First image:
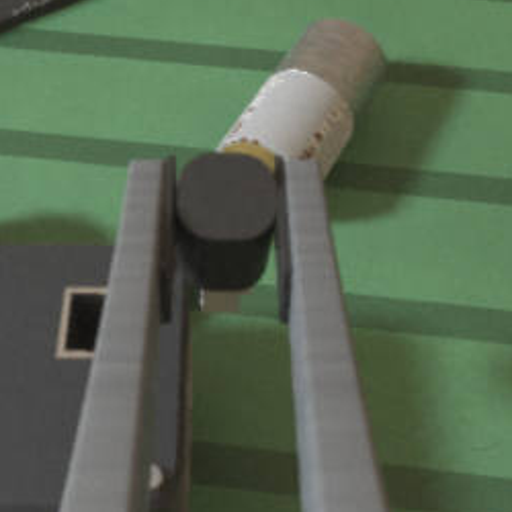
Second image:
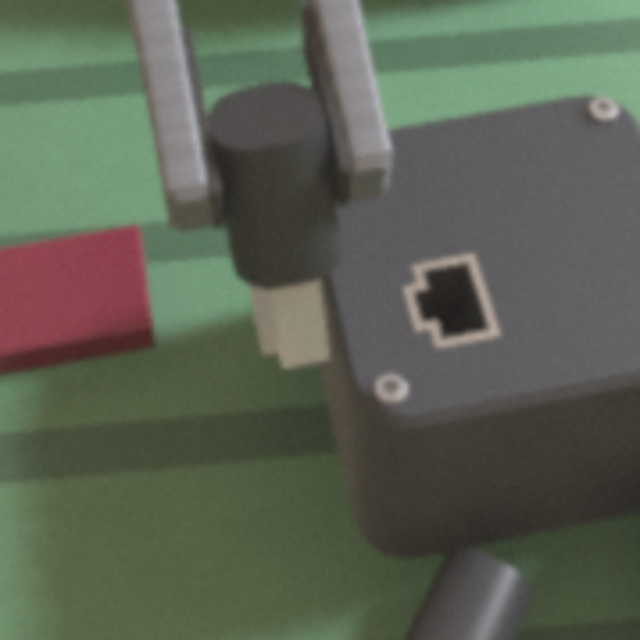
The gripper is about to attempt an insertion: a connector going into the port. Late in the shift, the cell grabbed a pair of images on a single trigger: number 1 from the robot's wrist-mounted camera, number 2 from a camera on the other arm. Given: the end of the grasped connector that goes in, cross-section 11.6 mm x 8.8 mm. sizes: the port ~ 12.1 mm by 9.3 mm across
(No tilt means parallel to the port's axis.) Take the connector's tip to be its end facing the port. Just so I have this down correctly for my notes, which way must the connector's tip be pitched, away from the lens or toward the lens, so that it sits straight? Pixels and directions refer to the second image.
Away
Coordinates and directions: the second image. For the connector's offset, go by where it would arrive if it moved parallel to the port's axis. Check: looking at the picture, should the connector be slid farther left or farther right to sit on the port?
Farther right
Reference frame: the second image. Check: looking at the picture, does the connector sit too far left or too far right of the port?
Too far left
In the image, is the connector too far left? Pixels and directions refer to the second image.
Yes
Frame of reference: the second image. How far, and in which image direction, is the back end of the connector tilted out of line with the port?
4.0° to the left
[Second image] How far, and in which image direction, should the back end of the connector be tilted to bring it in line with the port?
4.0° to the right
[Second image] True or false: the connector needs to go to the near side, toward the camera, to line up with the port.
False
